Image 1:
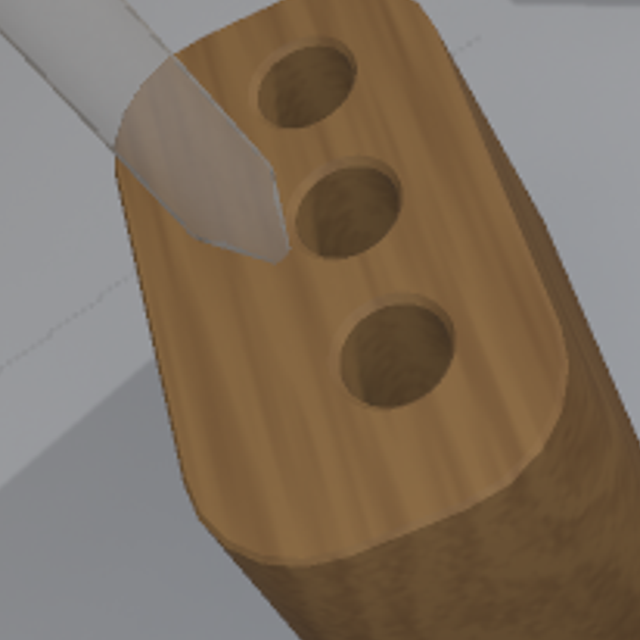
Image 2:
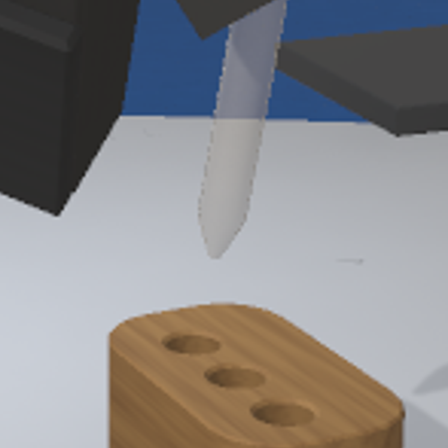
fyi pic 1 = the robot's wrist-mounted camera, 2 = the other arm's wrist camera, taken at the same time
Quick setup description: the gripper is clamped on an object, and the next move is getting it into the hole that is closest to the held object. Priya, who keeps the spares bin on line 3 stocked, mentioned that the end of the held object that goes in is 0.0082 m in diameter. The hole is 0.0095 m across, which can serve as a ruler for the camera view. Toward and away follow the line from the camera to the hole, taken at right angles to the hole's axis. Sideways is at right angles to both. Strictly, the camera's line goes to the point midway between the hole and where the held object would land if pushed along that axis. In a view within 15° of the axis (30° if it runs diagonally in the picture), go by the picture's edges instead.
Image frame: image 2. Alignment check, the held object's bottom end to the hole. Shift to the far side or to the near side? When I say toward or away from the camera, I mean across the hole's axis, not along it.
near side
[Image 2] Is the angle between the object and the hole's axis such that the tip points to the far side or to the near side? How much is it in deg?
1° to the far side
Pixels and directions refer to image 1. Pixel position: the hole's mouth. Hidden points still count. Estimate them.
(391, 350)
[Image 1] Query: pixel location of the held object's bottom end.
(278, 252)
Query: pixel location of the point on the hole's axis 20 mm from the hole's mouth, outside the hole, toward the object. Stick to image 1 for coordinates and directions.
(296, 210)
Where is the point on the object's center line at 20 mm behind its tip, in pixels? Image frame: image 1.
(137, 97)
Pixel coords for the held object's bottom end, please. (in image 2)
(214, 256)
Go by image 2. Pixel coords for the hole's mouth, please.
(193, 342)
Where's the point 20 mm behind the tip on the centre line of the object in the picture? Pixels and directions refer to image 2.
(234, 145)
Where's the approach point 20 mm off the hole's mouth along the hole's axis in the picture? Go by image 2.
(194, 232)
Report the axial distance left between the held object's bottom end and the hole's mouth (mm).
15
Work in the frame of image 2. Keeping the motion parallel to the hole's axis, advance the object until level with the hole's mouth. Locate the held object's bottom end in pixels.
(213, 340)
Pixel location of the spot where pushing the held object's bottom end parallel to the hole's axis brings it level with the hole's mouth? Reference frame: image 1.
(351, 356)
